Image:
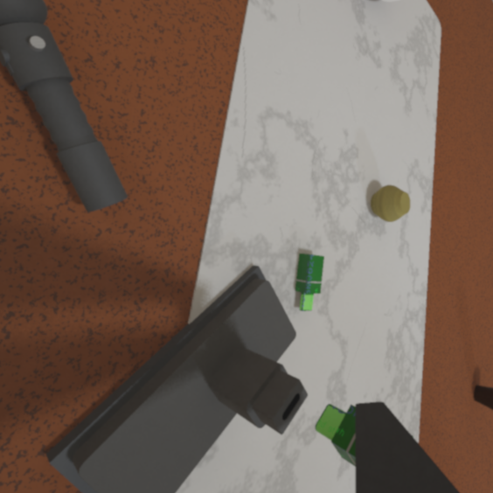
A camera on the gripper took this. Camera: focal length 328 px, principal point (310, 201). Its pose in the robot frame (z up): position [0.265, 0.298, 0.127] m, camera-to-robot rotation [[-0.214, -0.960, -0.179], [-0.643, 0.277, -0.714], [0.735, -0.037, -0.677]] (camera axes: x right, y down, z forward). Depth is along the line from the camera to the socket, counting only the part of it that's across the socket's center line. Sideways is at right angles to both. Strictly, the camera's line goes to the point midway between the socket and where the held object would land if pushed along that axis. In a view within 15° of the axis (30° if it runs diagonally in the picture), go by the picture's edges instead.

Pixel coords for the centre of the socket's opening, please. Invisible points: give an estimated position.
(291, 406)

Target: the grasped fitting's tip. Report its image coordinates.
(322, 416)

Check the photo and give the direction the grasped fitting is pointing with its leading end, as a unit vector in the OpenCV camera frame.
[-0.71, 0.03, 0.70]

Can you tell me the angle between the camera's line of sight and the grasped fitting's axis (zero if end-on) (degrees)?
55

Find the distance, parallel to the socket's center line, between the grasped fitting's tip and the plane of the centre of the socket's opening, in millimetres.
10.3 mm

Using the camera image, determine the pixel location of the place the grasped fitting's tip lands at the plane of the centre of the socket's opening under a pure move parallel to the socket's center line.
(299, 404)

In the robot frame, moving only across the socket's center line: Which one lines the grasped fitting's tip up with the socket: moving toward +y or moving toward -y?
+y

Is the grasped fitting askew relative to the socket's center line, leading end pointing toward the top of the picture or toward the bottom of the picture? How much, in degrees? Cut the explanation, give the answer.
2 deg up

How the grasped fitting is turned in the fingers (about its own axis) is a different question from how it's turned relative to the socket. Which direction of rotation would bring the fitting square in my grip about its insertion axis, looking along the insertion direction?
Clockwise

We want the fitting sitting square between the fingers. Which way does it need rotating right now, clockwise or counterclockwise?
It needs rotating clockwise, by 29°.

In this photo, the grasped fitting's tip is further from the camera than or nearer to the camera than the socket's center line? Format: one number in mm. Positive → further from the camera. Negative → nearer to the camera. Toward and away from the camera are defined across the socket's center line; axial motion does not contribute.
3.6

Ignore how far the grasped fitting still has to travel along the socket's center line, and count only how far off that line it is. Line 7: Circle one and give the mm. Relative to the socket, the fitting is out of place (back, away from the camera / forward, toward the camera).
Back, away from the camera, 3.6 mm

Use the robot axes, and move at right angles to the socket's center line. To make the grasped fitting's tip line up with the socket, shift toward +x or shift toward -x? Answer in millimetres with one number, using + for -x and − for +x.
-2.0

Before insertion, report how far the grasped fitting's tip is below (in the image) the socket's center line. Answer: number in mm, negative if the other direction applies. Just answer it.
-1.7

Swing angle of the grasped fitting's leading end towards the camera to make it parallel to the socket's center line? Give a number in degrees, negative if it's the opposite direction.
1

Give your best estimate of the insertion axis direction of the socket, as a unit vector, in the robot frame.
[0.00, 0.00, -1.00]

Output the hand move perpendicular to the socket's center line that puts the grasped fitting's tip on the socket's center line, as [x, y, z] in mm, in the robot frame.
[2.0, 3.4, 0.0]

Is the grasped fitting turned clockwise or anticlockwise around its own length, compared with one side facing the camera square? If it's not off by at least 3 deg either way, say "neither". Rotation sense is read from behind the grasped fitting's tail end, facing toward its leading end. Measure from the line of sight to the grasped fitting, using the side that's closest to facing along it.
Clockwise

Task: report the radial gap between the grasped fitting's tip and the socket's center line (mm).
4.0
